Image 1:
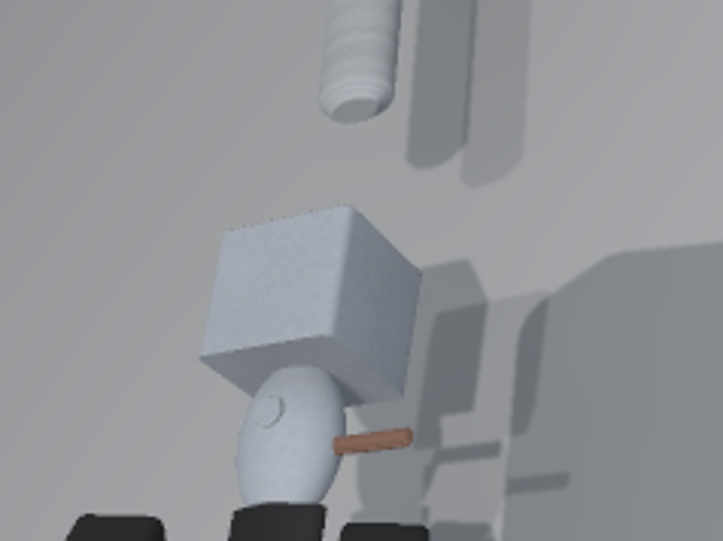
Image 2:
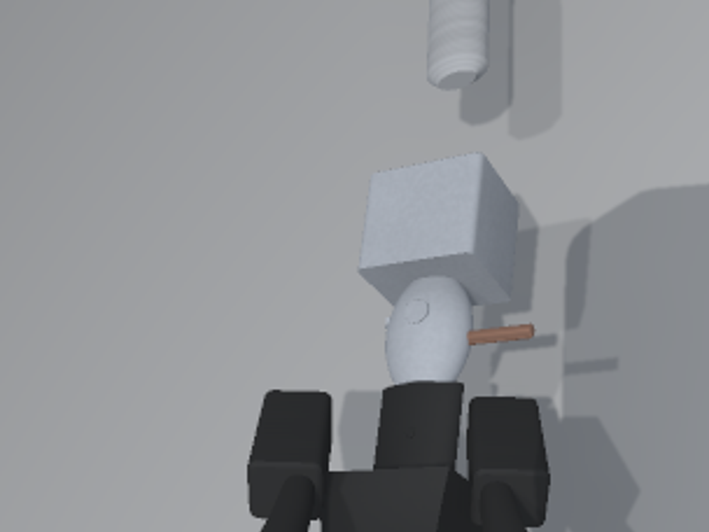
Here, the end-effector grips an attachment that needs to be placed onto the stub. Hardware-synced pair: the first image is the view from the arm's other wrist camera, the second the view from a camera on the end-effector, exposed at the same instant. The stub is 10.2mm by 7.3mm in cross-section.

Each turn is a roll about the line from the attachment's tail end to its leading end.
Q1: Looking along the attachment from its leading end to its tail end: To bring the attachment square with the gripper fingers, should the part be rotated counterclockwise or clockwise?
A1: counterclockwise
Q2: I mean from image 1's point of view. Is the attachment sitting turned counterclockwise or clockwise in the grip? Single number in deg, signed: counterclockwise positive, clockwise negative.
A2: +28
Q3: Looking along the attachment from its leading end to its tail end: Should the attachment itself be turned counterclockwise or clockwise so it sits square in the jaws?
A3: counterclockwise
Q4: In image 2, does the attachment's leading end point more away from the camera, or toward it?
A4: away
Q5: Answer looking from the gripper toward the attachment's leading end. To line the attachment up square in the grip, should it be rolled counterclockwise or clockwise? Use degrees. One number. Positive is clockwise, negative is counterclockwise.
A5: +28
